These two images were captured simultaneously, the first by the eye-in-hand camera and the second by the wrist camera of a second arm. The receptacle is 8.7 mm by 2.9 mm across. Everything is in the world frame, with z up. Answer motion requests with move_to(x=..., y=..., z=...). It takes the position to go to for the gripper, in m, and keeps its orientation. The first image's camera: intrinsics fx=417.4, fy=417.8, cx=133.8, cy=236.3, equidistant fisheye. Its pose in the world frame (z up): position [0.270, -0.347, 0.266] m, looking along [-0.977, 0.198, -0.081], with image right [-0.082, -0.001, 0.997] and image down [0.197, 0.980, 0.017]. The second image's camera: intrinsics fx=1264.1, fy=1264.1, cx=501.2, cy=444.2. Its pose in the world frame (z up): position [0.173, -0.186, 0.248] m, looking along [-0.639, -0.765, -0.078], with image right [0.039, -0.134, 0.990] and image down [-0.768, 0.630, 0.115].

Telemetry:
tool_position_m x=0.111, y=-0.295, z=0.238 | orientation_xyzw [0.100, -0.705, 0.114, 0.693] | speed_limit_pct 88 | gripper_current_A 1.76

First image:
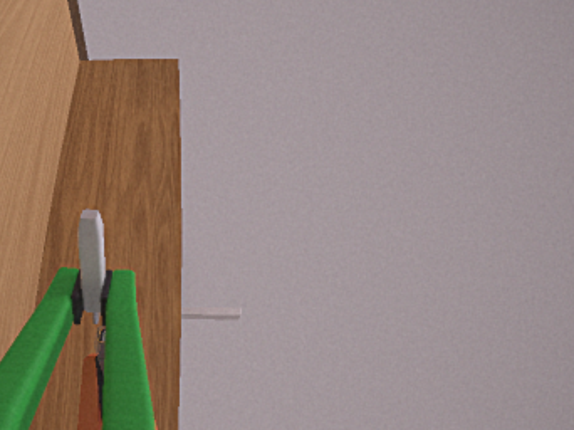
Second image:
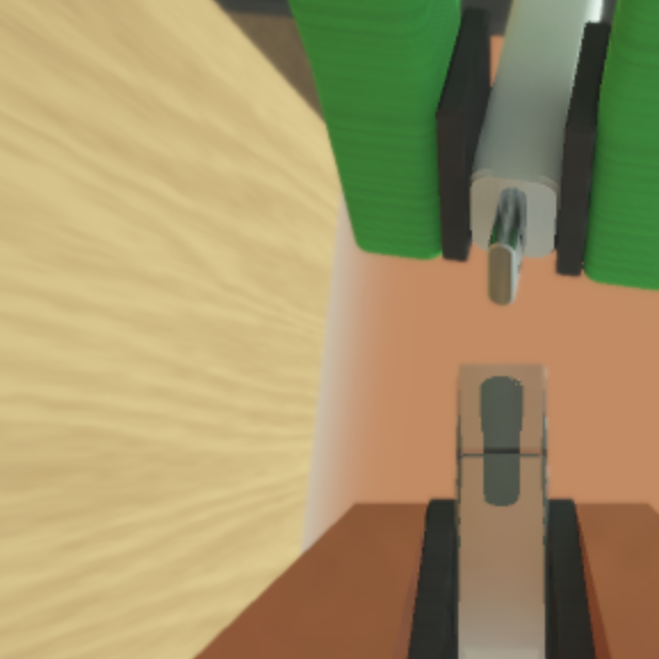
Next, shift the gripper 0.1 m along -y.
move_to(x=0.111, y=-0.395, z=0.238)

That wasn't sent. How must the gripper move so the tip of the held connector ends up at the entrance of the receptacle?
move_to(x=0.105, y=-0.284, z=0.240)

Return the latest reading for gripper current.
1.76 A
